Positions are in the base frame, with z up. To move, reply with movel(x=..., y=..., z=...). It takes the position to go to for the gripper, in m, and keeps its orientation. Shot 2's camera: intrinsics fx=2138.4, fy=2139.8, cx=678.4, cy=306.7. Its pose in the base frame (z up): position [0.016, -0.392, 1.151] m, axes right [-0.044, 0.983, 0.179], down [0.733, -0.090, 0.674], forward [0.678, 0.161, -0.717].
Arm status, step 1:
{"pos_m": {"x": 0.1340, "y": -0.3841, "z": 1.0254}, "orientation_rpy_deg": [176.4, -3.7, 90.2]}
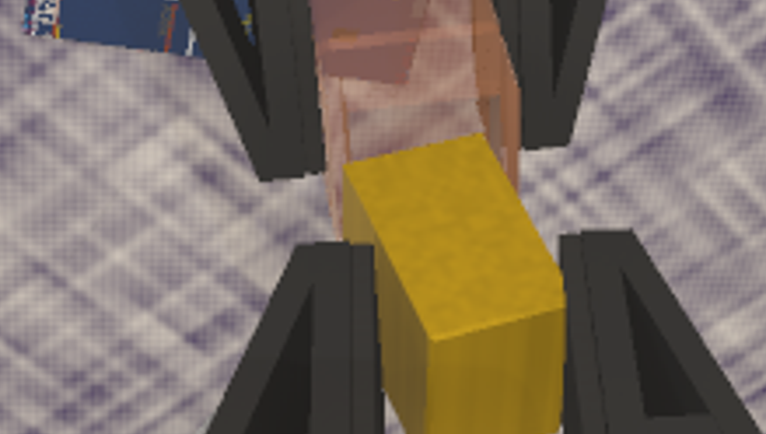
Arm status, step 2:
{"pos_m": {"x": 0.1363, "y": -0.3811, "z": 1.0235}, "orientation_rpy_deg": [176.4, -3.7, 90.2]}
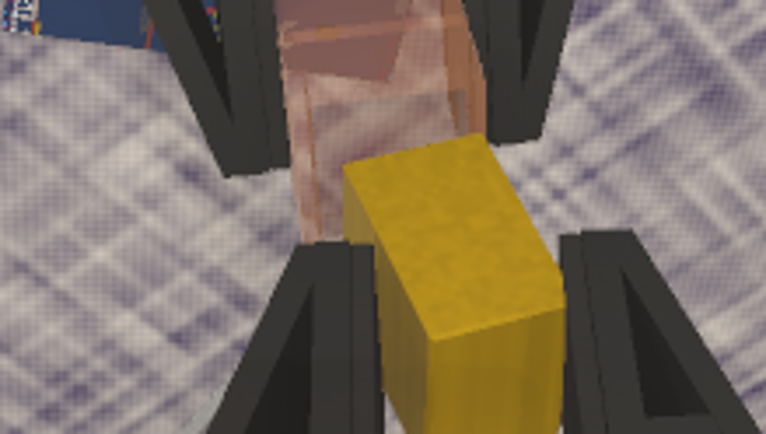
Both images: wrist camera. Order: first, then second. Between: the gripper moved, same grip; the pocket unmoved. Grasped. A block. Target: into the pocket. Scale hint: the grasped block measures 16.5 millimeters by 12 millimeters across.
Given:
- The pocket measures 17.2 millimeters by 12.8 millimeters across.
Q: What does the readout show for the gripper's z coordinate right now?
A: 1.0235
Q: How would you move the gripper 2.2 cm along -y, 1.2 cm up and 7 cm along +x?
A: movel(x=0.2063, y=-0.4031, z=1.0355)
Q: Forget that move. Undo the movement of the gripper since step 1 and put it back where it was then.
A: movel(x=0.1340, y=-0.3841, z=1.0254)
